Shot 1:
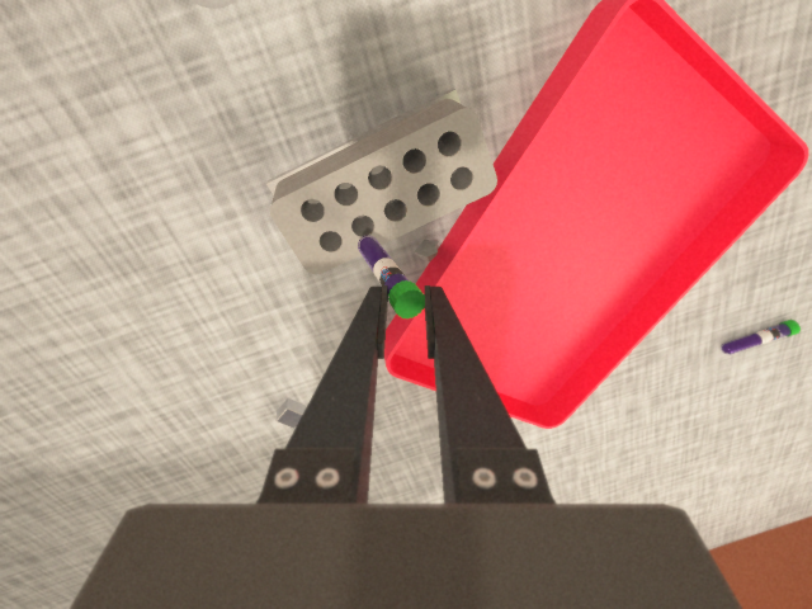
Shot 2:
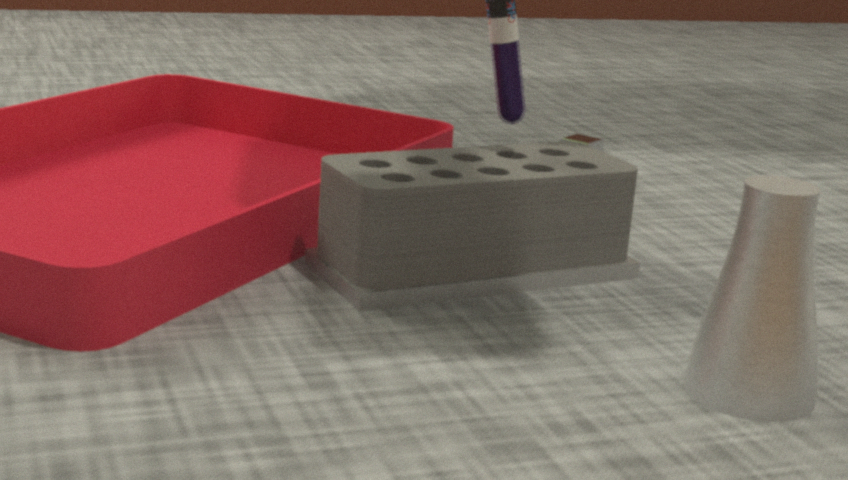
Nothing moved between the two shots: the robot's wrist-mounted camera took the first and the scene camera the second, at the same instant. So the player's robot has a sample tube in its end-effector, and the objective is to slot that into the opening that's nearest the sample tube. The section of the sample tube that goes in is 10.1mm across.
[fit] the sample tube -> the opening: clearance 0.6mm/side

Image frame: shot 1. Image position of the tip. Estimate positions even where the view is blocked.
x=365, y=241
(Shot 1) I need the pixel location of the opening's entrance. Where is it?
x=362, y=226
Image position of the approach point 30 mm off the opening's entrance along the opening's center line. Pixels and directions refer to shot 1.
x=368, y=251
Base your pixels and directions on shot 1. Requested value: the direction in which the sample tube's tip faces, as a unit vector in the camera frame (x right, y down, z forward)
[-0.35, -0.50, 0.80]
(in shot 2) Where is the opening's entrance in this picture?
x=512, y=154
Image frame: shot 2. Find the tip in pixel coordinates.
x=512, y=123
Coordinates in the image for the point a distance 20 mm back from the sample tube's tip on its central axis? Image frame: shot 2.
x=507, y=69
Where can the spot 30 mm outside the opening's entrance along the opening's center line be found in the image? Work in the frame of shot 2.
x=519, y=72
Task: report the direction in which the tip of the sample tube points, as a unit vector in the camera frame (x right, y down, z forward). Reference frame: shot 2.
[0.12, 0.94, 0.31]
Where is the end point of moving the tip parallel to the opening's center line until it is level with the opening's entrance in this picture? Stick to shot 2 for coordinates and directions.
x=510, y=151
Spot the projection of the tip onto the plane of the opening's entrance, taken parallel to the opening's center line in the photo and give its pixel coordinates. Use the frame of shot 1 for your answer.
x=363, y=233
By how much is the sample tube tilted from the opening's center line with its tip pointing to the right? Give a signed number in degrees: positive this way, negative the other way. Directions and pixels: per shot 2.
11
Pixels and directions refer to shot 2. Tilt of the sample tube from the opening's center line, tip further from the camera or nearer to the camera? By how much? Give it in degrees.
1° further
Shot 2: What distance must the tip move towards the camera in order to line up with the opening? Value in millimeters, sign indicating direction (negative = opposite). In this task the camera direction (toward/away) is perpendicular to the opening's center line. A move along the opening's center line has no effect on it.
3.8
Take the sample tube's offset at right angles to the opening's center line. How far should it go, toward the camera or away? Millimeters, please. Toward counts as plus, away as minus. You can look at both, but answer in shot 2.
+3.8 mm
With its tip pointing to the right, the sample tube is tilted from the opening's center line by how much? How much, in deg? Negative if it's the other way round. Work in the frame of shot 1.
-11
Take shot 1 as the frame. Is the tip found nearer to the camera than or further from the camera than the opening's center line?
Further
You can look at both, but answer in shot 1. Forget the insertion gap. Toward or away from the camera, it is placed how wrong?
Too far away from the camera
